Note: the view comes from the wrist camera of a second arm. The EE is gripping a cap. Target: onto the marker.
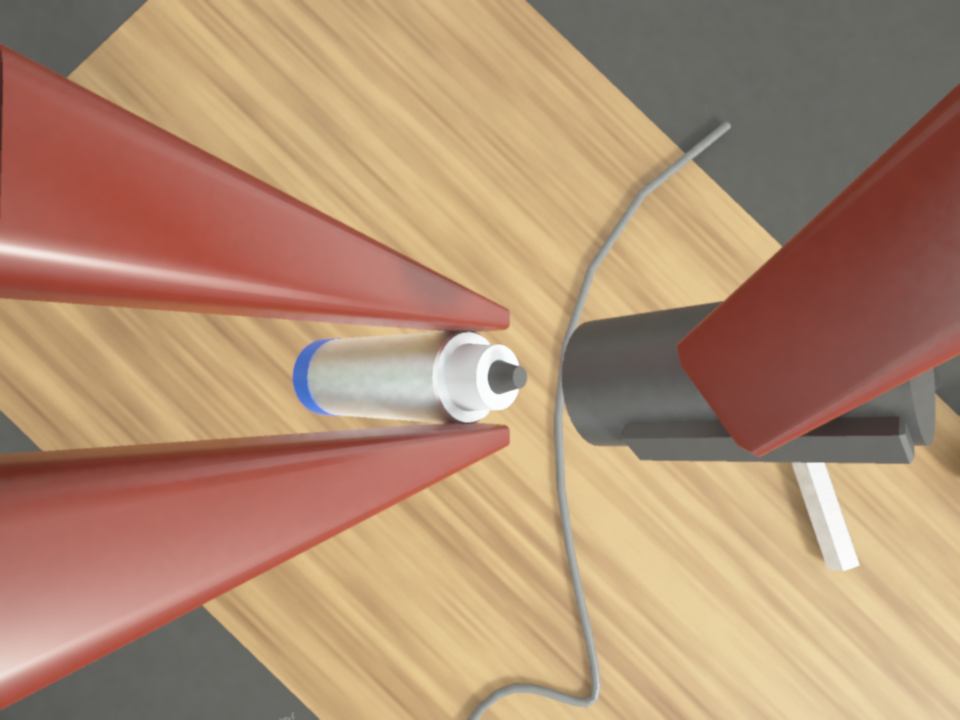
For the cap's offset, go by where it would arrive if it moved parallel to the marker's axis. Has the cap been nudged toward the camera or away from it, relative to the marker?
Toward it
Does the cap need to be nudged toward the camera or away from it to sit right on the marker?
Away from it
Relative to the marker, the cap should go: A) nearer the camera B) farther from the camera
B
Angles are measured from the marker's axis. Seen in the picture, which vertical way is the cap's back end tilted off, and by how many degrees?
Up, 4°
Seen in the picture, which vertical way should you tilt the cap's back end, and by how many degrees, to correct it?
Down, 4°
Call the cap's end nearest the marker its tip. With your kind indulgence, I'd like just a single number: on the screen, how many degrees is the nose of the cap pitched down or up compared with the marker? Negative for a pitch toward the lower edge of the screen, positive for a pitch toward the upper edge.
-4°
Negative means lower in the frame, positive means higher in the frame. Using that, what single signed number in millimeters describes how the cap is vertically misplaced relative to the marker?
-1 mm
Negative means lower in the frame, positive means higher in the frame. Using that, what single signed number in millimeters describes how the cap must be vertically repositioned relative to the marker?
+1 mm
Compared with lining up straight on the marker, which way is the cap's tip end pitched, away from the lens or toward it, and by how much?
Toward the lens, 3°
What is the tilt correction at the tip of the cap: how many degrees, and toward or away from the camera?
3° away from the camera
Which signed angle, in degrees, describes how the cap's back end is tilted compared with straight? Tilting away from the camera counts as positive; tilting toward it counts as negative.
+3°
